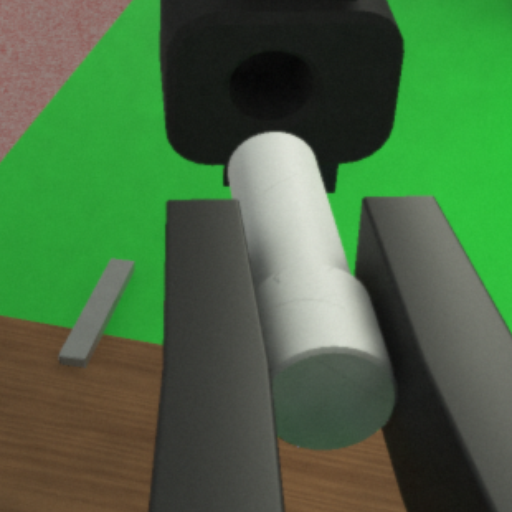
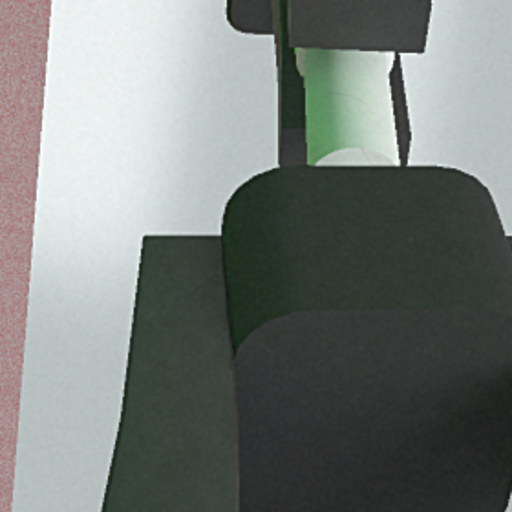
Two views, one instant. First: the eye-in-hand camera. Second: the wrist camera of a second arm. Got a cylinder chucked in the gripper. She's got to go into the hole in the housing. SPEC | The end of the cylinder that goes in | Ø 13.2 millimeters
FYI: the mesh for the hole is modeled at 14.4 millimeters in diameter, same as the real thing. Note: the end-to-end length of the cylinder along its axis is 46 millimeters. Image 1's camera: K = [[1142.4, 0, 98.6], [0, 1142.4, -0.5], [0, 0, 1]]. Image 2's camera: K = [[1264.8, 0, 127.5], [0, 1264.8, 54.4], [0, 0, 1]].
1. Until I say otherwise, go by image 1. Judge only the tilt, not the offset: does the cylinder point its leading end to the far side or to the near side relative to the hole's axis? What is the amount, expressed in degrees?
4° to the far side
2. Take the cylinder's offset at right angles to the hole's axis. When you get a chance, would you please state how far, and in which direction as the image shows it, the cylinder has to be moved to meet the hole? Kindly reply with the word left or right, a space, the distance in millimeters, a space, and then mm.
right 3 mm
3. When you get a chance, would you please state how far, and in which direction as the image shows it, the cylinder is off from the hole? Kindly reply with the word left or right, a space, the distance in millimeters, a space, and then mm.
left 3 mm
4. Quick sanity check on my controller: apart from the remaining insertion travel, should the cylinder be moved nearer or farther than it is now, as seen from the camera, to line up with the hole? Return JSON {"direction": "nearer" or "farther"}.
{"direction": "farther"}
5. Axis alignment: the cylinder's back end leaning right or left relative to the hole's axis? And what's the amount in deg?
1° right
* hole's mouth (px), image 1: [272, 91]
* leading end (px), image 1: [272, 169]
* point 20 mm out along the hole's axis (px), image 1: [289, 166]
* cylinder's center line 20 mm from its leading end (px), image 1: [293, 255]
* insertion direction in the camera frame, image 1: [0.00, -0.51, 0.86]
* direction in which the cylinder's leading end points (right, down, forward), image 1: [0.00, -0.44, 0.90]
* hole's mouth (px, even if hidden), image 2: [355, 293]
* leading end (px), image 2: [354, 183]
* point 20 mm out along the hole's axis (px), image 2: [335, 188]
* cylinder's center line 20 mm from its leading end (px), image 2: [348, 99]
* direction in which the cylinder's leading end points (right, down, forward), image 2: [-0.09, 0.57, -0.82]
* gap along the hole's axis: 25 mm
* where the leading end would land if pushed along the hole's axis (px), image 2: [381, 313]
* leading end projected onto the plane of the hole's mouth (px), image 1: [252, 73]
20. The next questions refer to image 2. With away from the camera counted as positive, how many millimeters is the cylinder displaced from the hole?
4 mm
